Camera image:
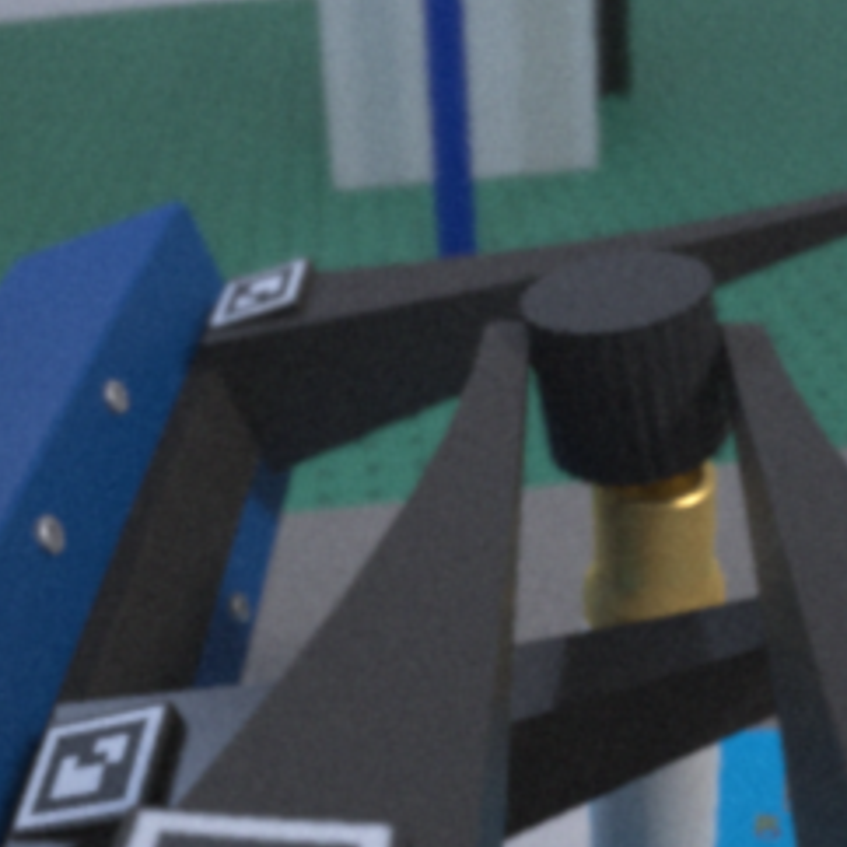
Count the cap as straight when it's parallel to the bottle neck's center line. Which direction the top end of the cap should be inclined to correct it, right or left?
It should be inclined to the right.

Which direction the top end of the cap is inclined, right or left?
It is inclined to the left.

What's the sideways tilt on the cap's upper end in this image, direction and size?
Left, 8°

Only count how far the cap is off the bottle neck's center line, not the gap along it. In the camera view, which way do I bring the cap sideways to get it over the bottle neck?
To the right

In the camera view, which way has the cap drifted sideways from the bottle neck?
To the left

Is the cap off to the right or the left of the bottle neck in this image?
The left
